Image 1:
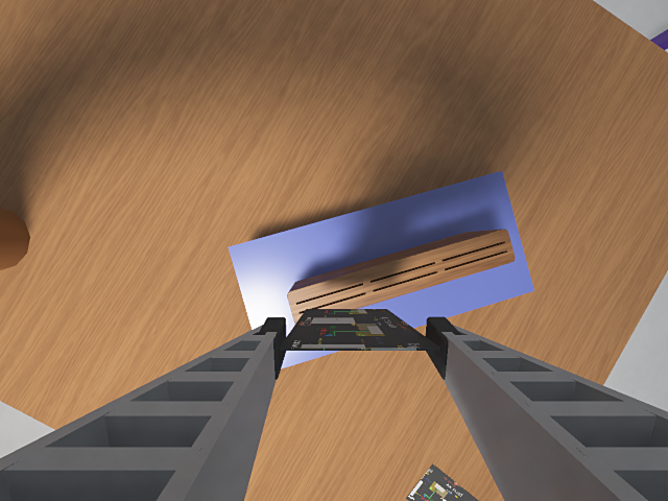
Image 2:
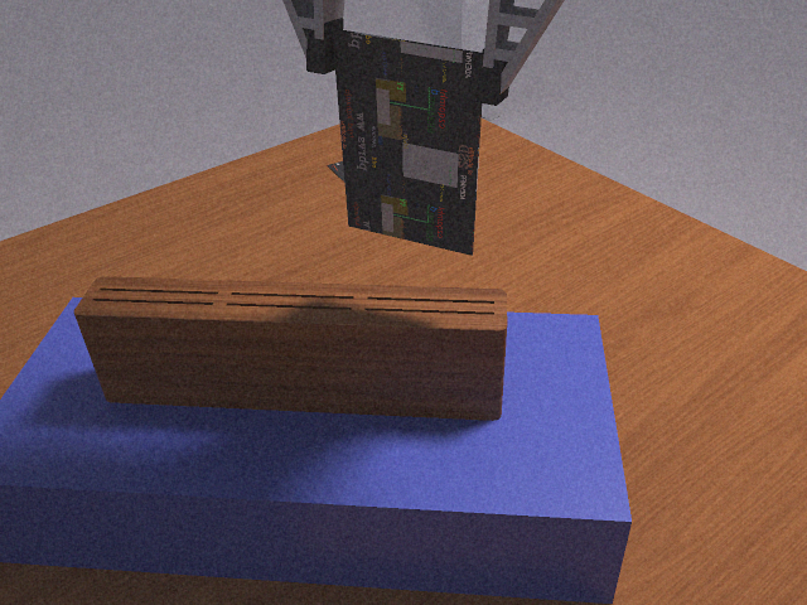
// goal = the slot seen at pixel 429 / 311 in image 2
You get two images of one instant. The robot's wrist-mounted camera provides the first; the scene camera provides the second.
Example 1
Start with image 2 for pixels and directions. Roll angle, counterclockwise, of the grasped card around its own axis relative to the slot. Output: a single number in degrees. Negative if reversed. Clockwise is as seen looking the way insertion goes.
-16
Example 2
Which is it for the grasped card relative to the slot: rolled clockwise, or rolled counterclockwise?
Clockwise
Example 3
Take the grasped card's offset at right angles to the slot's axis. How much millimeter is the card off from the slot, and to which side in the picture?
7 mm to the left
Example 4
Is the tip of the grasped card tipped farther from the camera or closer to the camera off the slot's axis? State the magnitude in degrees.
7° farther
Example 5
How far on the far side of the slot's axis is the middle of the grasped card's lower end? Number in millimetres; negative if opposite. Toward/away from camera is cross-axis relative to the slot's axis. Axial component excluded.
8
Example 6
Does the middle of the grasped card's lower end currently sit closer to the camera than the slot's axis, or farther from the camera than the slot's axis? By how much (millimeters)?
8 mm farther
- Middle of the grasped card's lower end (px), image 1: (346, 309)
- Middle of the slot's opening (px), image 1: (330, 293)
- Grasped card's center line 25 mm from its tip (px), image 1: (348, 316)
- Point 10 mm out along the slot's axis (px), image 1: (330, 296)
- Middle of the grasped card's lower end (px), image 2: (409, 240)
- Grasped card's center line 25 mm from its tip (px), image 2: (408, 190)
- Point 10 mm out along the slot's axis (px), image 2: (428, 292)
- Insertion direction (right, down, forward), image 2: [0.03, 0.79, 0.61]
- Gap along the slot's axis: 31 mm
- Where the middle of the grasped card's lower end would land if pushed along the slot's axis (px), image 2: (411, 300)
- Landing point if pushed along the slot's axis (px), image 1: (342, 299)
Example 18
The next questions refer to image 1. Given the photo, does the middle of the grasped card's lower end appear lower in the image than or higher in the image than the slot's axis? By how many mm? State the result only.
5 mm lower
